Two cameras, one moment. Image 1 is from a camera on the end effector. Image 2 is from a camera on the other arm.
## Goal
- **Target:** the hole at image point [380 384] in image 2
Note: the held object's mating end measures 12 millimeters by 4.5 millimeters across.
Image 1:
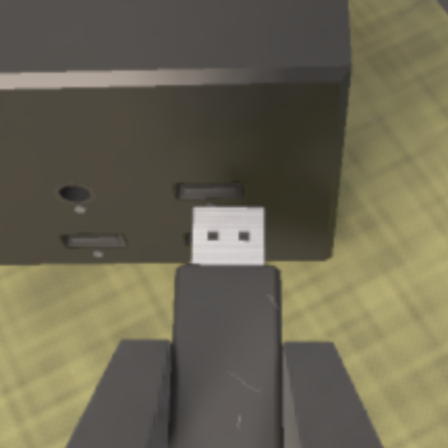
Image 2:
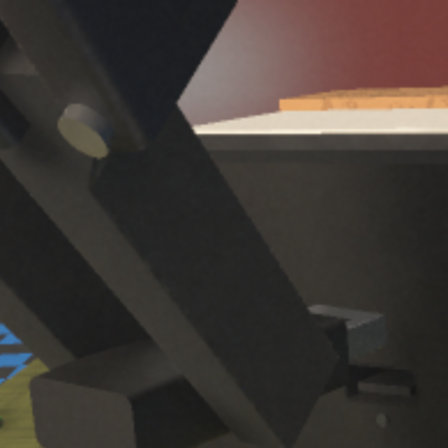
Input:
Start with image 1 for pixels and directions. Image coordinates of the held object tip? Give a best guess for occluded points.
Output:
x=229, y=213
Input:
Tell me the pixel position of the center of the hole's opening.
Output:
x=209, y=191
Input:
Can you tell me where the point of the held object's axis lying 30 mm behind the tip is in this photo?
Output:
x=226, y=379
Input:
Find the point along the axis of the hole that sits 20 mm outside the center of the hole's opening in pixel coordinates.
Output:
x=207, y=287
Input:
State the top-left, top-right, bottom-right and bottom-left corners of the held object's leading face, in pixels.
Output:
x=193, y=205, x=264, y=206, x=263, y=220, x=194, y=219
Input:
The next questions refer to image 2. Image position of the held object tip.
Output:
x=352, y=325
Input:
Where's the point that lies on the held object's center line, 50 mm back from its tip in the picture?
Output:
x=94, y=418
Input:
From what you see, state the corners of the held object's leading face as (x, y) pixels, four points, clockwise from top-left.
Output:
x=317, y=303, x=386, y=314, x=387, y=346, x=318, y=335
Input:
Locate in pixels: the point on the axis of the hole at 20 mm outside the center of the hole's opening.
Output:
x=298, y=419
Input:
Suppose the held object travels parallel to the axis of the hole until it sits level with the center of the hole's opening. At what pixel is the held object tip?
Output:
x=399, y=307
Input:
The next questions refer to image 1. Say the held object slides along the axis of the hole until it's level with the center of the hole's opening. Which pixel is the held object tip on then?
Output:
x=229, y=155
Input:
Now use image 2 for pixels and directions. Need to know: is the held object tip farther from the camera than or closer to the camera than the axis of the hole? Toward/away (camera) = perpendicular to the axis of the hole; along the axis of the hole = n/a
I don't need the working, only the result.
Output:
closer
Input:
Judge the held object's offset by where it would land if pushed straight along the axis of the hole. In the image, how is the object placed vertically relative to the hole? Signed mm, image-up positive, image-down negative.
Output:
+9.4 mm
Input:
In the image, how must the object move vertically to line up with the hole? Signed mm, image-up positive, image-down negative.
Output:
-9.4 mm
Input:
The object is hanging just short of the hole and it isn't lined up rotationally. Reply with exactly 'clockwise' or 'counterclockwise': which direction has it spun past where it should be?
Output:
clockwise
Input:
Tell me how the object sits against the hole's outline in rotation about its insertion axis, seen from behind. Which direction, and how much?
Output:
Clockwise, 4 degrees
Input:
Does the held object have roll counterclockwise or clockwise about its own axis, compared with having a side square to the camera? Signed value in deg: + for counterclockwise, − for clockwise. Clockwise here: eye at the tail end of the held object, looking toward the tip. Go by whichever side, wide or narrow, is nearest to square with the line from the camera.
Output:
-23
